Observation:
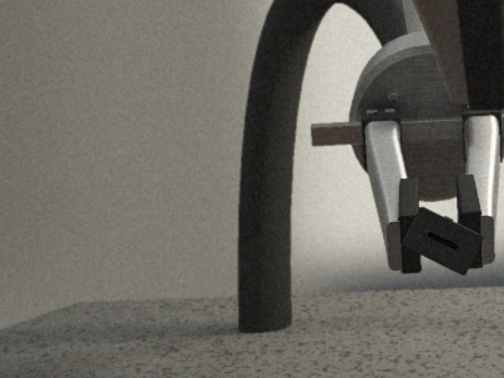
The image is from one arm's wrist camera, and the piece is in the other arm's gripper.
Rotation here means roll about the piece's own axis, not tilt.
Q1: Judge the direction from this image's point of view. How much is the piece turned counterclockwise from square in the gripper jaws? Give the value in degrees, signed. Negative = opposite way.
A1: -30

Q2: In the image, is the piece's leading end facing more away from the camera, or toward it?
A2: toward
